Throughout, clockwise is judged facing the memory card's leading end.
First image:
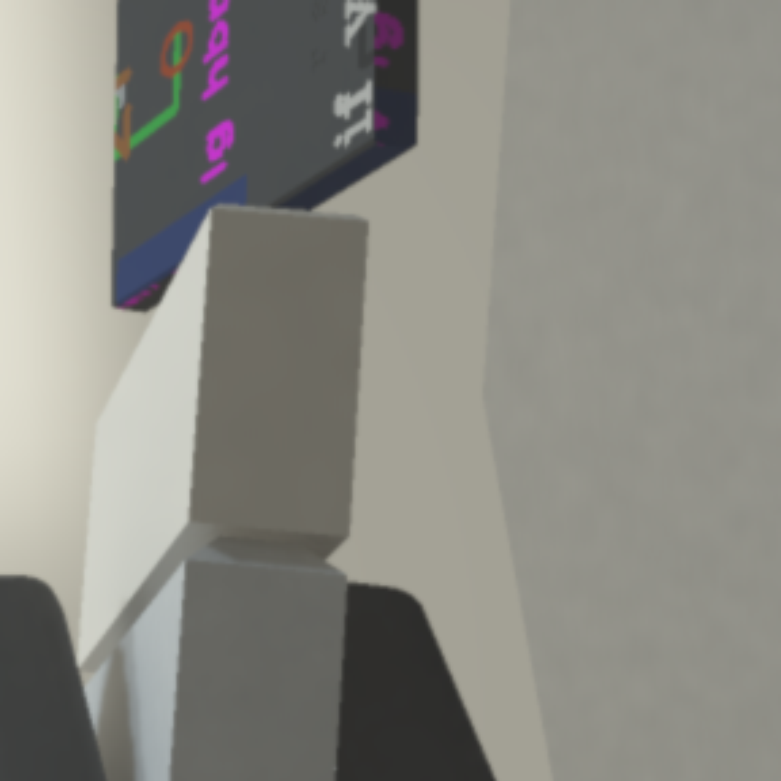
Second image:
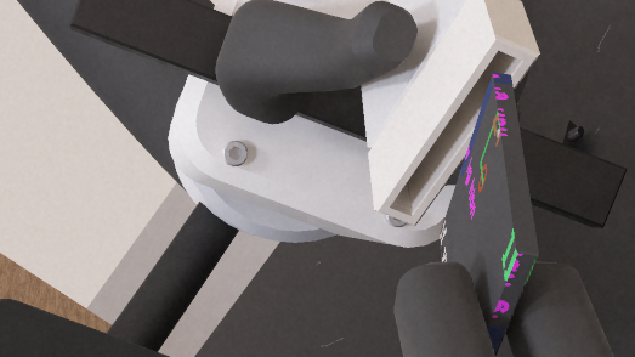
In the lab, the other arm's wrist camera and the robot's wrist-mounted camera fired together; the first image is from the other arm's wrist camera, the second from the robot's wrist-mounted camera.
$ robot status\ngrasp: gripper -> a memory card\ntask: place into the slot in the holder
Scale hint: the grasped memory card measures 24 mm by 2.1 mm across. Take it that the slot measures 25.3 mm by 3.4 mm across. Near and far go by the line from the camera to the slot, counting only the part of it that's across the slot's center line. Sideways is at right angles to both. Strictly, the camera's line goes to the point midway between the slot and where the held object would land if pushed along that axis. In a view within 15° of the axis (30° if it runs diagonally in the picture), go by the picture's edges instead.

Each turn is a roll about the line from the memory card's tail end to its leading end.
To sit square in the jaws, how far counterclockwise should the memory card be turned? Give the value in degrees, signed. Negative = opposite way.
-5
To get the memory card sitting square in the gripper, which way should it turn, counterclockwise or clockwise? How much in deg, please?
Clockwise, 5°
